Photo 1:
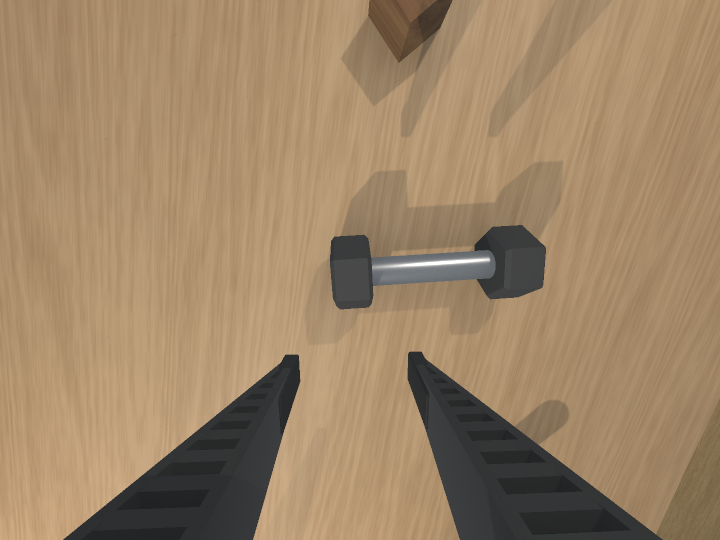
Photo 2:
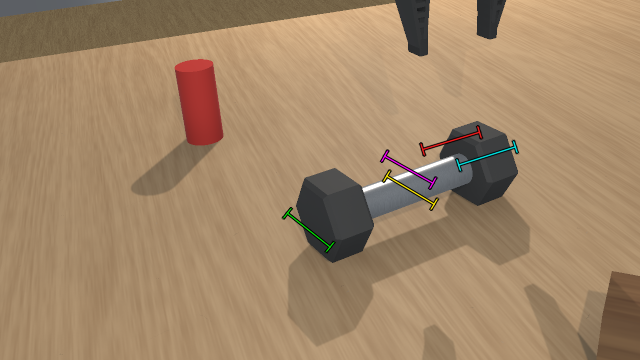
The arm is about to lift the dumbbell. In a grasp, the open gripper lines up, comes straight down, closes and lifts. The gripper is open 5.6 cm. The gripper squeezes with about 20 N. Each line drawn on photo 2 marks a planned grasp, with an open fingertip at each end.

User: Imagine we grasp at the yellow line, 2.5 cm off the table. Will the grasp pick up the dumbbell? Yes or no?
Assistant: Yes
